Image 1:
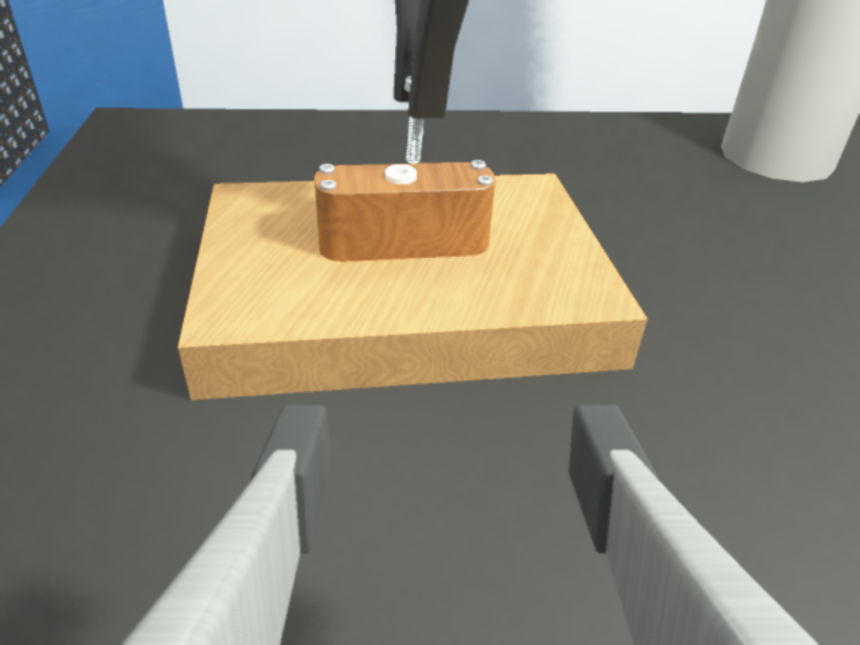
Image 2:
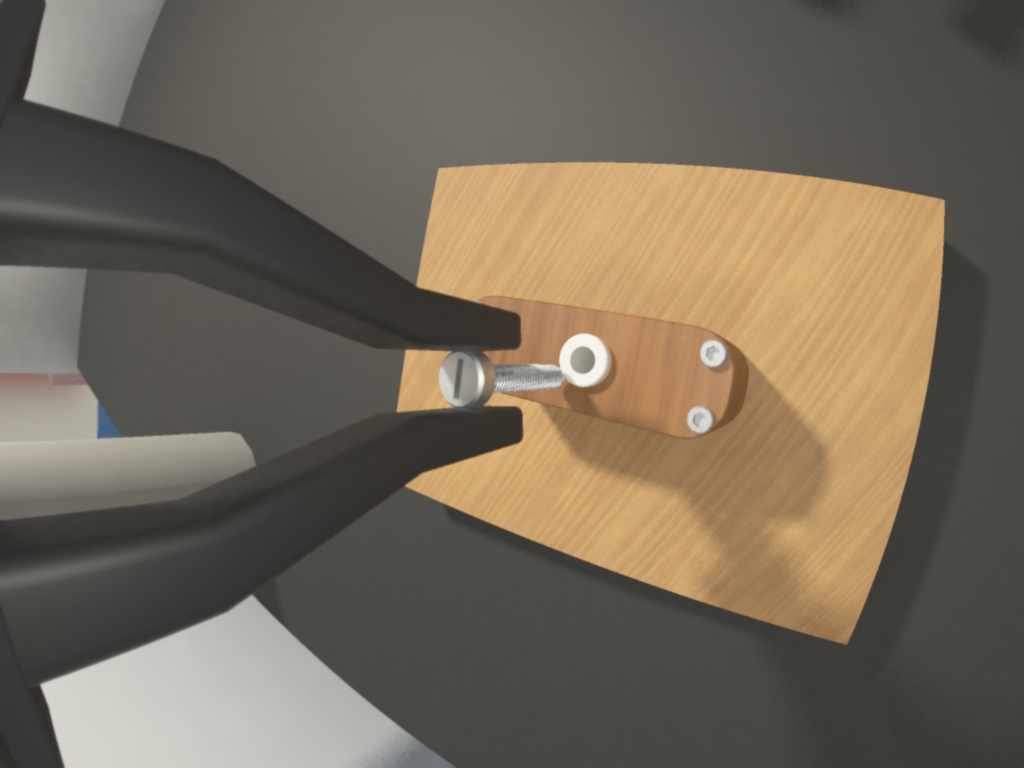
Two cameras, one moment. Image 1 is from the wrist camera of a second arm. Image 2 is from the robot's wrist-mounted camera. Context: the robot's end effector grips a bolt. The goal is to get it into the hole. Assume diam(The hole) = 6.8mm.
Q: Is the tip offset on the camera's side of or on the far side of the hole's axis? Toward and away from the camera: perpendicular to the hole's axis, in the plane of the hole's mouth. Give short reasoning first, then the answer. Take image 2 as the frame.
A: Image 2: tip at [553, 377], hole at [582, 360]
Image 1: tip at [412, 160], hole at [400, 171]
Let g be the gap along the axis, d the offset away from image 2's camera, and s the offset downward in image 2
s ≈ 4.5 mm
In image 2 it looks 6.5 mm out along the axis: 0.41 g + 0.91 d - 0.04 s = 6.5
In image 1 it looks 4.5 mm out along the axis: 0.9 g + 0.11 d + 0.42 s = 4.5
Solving: g = 2.1 mm, d = 6.4 mm
So: Far side
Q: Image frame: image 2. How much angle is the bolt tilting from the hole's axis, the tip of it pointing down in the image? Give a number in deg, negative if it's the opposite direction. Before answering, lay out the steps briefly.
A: Tip at [553, 377]
30 mm back along its center line: [472, 378]
If it were straight, that would be at [481, 375]
The difference has a component of 4.6 px down in the image
At about 5.17 px/mm, that's 4.6 / 5.17 = 0.9 mm
Its back end leans asin(0.9 / 30) = 2° that way, so its tip points up in the image
So: -2
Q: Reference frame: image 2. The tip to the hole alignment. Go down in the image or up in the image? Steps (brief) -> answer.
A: Tip at [553, 377], hole at [582, 360]
Gap along the axis ≈ 2.1 mm
Pushed straight in, it lands at [557, 377]
Its miss has a component of 18.7 px down in the image
Scale that way ≈ 4.13 px/mm
Offset = 18.7 / 4.13 = 4.5 mm
So: Up
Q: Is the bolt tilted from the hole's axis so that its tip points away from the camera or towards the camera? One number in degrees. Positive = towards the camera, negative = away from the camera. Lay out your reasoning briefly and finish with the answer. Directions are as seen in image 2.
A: Tip at [553, 377]
30 mm back along its center line: [472, 378]
If it were straight, that would be at [481, 375]
The difference has a component of 9.1 px away from the camera
At about 4.18 px/mm, that's 9.1 / 4.18 = 2.2 mm
Its back end leans asin(2.2 / 30) = 4° that way, so its tip points towards the camera
So: 4
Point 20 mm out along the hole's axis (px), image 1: [401, 125]
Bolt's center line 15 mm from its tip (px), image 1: [416, 126]
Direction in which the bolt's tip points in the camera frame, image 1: [-0.10, 0.81, 0.58]
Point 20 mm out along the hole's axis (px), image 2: [542, 356]
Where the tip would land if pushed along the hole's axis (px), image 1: [412, 165]
